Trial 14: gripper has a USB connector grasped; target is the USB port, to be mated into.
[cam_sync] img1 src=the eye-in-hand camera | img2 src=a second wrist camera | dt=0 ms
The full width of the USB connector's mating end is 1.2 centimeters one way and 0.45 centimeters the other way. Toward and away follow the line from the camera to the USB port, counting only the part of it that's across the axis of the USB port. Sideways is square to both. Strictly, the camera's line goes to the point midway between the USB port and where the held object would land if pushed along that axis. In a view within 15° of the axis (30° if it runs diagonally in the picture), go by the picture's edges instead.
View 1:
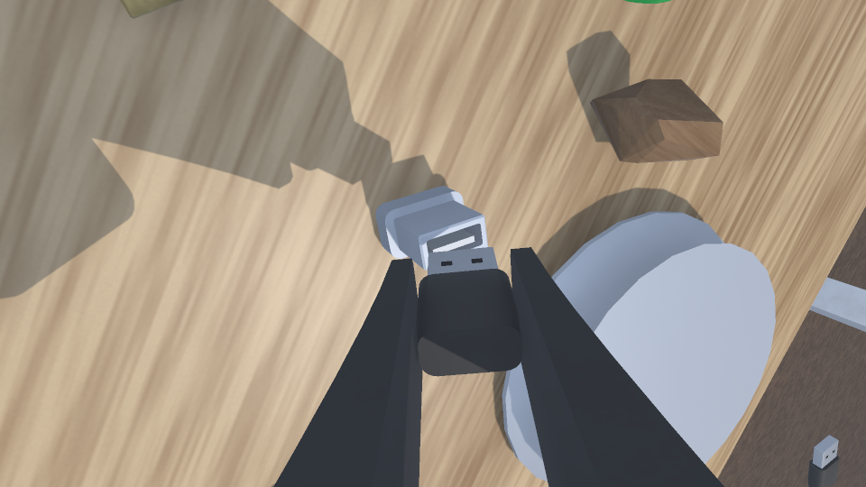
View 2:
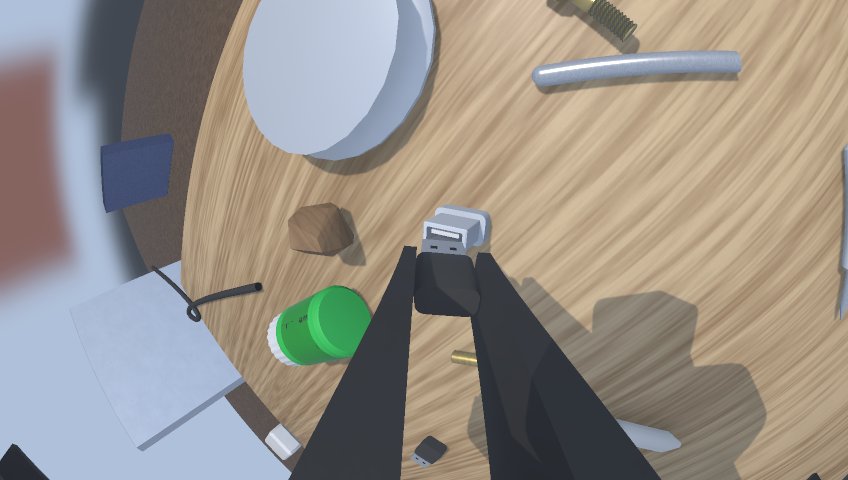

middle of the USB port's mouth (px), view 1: (455, 242)
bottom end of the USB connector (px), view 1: (461, 260)
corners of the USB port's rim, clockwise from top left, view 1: (426, 241), (480, 222), (483, 244), (429, 263)
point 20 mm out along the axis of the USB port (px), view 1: (512, 279)
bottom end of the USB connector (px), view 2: (441, 247)
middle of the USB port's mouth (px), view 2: (443, 237)
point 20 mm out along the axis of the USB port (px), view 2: (412, 258)
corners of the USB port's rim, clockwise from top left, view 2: (426, 226), (462, 233), (461, 248), (426, 240)
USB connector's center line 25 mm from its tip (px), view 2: (446, 291)
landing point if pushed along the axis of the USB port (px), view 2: (452, 239)
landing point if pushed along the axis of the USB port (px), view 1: (442, 246)
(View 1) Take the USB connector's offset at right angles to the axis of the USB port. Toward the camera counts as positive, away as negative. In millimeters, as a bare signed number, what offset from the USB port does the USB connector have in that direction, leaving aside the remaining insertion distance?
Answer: 2.2
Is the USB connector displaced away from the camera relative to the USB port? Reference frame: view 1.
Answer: No
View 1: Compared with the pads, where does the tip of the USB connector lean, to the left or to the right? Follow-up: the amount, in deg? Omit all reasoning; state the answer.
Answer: 0 degrees
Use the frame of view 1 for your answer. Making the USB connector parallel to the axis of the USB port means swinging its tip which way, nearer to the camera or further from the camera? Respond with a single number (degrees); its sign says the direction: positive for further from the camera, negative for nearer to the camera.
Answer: -20
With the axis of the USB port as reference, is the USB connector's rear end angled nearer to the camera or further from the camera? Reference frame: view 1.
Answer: nearer
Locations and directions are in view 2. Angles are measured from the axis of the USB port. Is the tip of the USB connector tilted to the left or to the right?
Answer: The tip is tilted to the left.
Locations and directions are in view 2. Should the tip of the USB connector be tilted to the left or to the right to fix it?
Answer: The tip should be tilted to the right.
